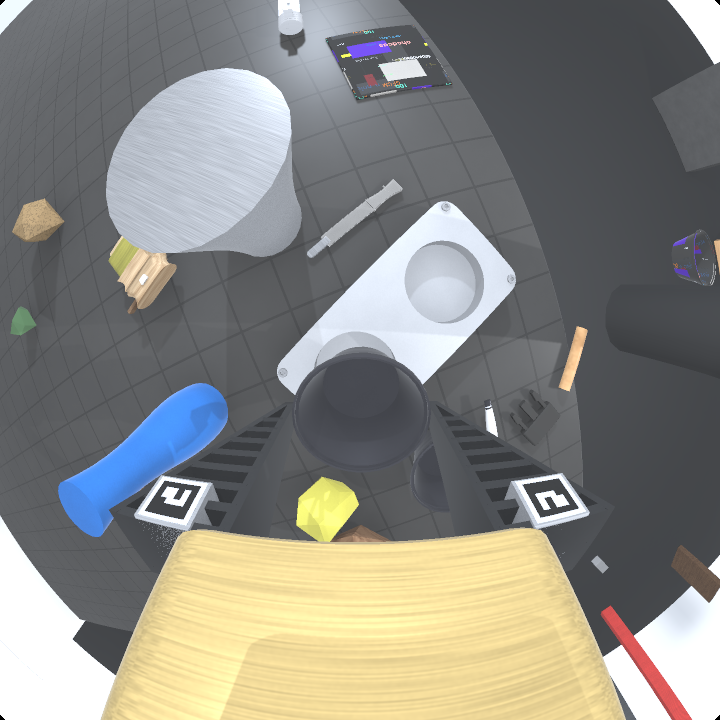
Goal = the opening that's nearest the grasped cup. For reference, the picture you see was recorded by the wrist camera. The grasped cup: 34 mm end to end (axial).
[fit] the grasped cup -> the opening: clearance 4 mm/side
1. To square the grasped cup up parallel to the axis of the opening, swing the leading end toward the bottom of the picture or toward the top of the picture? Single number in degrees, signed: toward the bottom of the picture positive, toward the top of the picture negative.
11
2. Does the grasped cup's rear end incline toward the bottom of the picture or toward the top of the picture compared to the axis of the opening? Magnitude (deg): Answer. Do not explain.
Down, 11°
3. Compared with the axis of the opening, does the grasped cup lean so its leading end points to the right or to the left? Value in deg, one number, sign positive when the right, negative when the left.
1
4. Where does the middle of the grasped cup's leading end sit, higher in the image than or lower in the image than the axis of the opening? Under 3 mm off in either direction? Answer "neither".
neither
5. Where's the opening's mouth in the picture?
(355, 373)
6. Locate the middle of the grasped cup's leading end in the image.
(361, 384)
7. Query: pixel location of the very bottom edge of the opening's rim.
(355, 413)
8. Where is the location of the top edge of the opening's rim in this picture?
(355, 331)
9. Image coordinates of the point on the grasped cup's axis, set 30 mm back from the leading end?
(361, 414)
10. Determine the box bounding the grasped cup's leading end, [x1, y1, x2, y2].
[321, 347, 400, 418]
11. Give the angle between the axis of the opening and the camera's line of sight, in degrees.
13°
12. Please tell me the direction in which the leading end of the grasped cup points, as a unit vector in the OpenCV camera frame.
[0.00, -0.36, 0.93]
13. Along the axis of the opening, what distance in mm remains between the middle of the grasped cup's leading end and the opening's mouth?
Unclear when looking along the axis: about 8 to 27 mm. A look from the side would help.
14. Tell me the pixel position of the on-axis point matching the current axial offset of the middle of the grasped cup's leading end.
(356, 383)
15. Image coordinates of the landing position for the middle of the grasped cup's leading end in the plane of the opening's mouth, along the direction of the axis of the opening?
(360, 375)
